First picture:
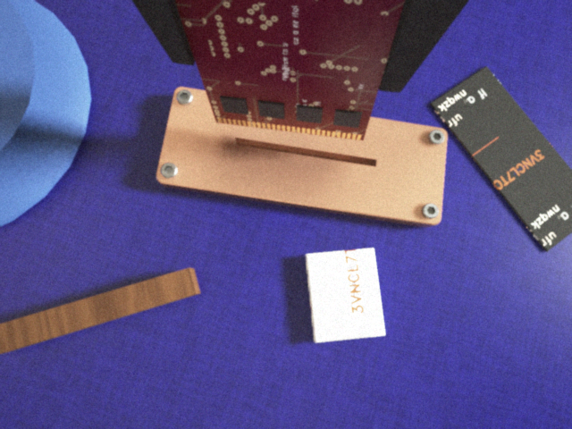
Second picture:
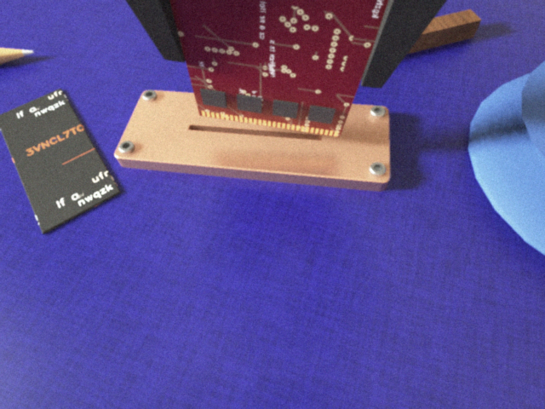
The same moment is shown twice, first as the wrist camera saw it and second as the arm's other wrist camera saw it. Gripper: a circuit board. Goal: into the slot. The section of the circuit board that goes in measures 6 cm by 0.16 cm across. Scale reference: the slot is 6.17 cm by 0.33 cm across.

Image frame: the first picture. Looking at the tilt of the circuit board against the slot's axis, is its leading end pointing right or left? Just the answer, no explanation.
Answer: Right

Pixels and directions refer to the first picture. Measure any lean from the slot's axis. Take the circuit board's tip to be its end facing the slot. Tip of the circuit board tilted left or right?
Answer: Right

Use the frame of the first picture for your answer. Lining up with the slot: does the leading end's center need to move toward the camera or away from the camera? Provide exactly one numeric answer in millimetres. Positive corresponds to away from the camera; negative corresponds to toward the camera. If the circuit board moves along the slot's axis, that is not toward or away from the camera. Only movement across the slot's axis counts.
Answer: -3.9

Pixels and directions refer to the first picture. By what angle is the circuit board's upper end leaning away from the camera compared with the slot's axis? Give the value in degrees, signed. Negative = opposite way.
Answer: 9

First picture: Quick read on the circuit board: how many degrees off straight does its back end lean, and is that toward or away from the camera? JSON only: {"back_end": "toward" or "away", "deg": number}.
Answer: {"back_end": "away", "deg": 9}
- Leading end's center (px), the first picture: (289, 130)
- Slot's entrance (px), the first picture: (305, 152)
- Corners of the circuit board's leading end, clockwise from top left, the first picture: (219, 119), (361, 137), (360, 140), (218, 123)
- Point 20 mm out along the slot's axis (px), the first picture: (310, 134)
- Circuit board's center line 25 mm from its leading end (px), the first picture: (287, 90)
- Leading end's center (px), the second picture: (269, 125)
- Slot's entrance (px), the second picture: (253, 132)
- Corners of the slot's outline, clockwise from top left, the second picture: (189, 124), (322, 135), (321, 140), (187, 129)
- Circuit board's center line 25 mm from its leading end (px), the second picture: (271, 86)
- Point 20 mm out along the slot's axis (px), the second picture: (249, 99)
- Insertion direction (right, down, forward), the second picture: [0.05, 0.52, 0.85]
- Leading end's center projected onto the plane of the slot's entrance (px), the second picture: (270, 141)
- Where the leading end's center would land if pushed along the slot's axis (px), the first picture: (287, 139)
